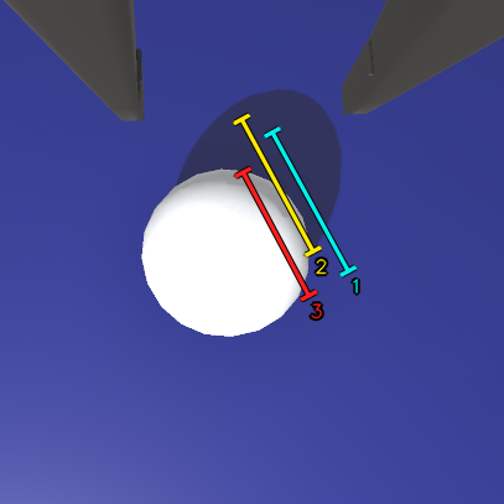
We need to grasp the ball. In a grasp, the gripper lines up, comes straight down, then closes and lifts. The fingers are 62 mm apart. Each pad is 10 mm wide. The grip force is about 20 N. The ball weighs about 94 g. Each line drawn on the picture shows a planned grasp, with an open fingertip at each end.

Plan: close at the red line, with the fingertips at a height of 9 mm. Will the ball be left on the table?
Yes.
